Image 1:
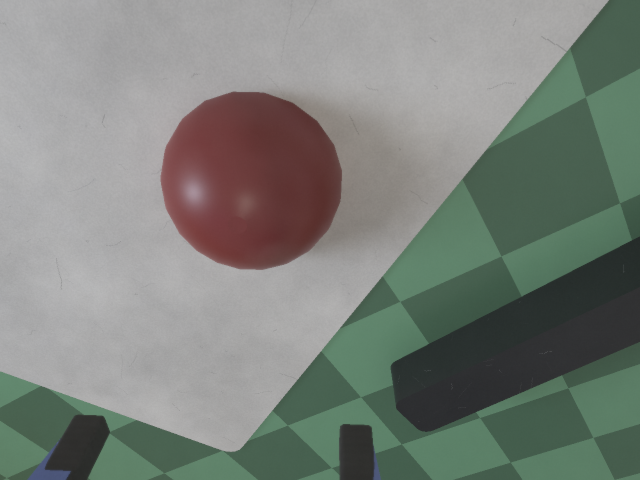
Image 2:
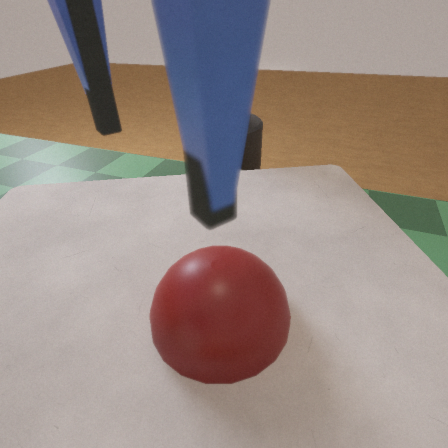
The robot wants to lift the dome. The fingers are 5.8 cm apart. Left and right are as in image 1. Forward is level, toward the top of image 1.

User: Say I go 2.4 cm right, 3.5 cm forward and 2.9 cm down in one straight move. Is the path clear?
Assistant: Yes.
